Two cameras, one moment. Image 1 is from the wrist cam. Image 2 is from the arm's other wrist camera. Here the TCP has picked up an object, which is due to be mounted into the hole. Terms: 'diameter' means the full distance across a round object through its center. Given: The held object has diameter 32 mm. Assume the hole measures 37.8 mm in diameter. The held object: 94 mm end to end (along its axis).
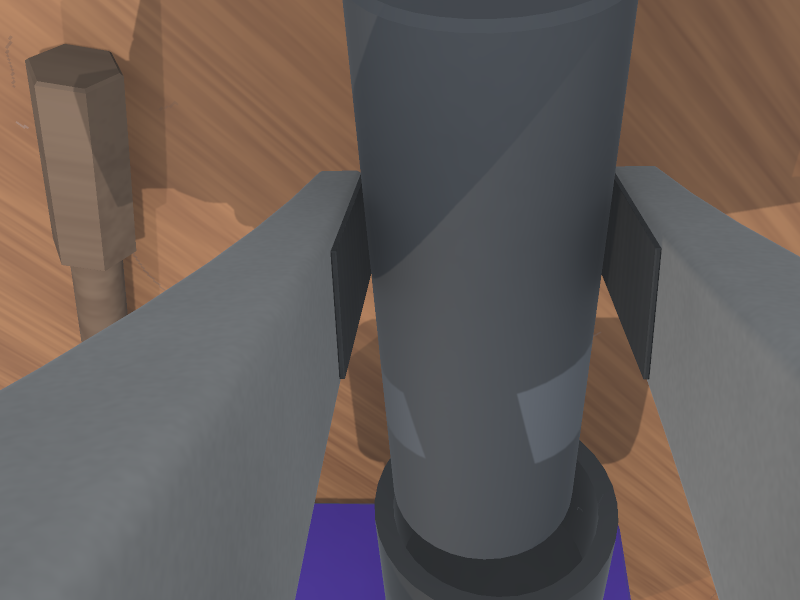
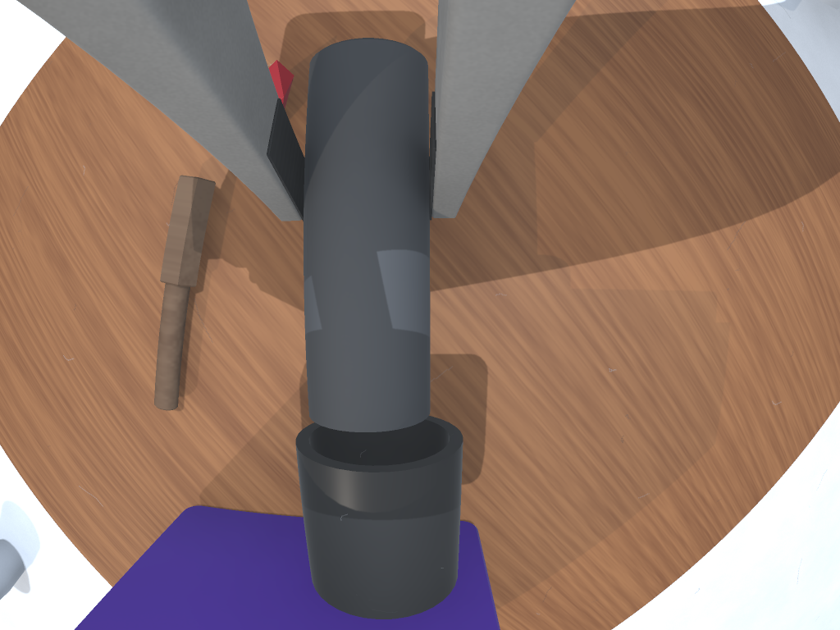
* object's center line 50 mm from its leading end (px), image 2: (366, 219)
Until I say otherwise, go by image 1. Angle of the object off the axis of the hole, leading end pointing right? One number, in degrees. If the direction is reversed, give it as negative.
0
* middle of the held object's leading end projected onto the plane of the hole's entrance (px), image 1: (481, 502)
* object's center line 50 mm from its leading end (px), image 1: (484, 268)
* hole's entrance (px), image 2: (379, 436)
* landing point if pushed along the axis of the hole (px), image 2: (370, 436)
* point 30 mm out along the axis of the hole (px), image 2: (376, 325)
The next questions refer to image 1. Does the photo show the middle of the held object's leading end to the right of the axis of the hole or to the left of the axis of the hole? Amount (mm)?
left, 2.4 mm
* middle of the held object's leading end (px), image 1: (482, 479)
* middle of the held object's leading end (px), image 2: (369, 411)
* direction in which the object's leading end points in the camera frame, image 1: [0.06, 0.74, 0.67]
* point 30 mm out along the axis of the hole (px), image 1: (498, 395)
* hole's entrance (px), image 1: (494, 502)
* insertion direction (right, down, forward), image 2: [0.00, 1.00, 0.10]
